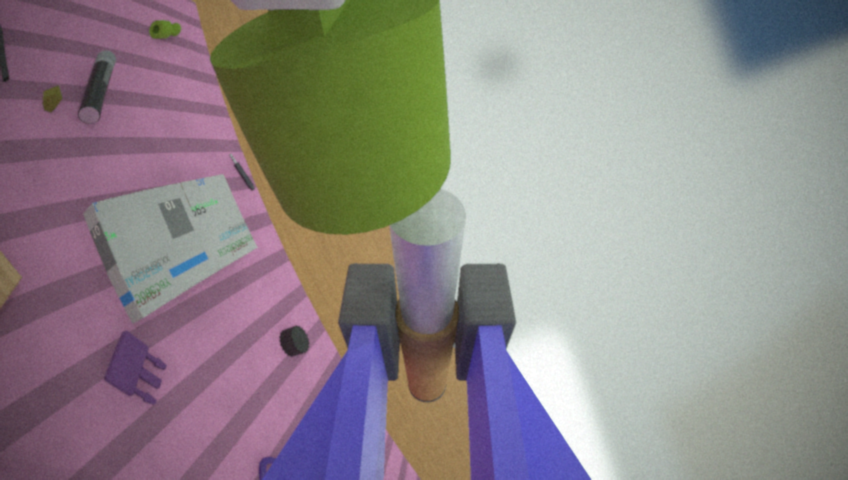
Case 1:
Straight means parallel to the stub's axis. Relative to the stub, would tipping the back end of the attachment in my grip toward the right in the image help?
Yes
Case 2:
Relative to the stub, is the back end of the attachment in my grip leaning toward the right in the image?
No
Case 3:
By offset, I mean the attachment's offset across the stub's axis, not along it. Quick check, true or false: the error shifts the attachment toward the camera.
False
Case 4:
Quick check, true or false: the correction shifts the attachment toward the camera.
True
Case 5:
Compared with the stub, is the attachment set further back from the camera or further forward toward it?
Further back
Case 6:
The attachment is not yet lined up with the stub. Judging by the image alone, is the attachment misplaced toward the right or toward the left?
Toward the left
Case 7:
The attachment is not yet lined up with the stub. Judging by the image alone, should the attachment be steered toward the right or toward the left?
Toward the right
